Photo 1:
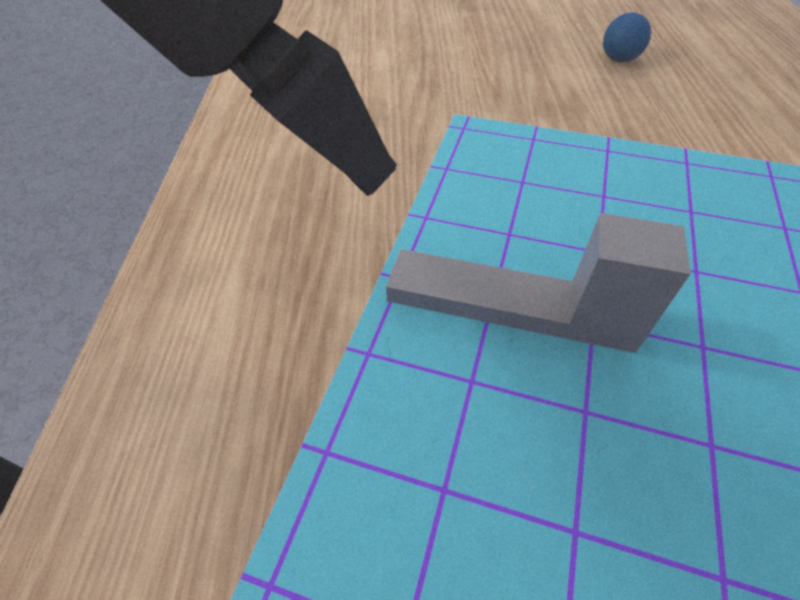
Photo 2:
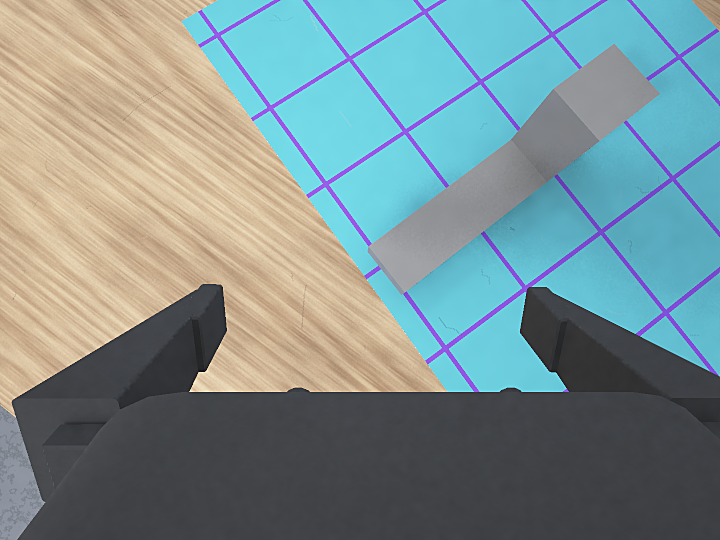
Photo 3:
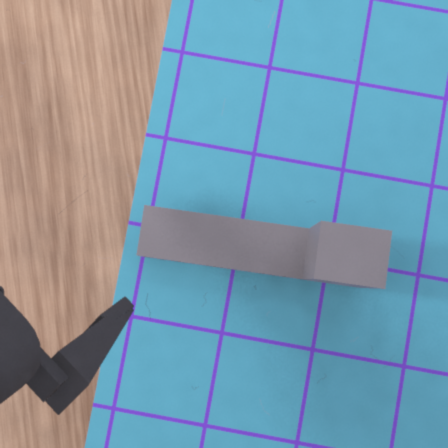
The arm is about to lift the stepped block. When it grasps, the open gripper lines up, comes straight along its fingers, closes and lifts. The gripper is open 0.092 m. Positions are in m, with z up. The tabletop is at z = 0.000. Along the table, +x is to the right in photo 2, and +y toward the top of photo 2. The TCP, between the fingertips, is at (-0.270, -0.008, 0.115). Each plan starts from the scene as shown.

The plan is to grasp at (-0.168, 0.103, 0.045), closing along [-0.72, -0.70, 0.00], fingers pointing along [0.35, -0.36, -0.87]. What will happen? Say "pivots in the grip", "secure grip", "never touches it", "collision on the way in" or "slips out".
secure grip

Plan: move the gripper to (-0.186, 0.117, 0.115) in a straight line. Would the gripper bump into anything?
No.

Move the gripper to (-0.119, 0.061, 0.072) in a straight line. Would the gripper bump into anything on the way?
No
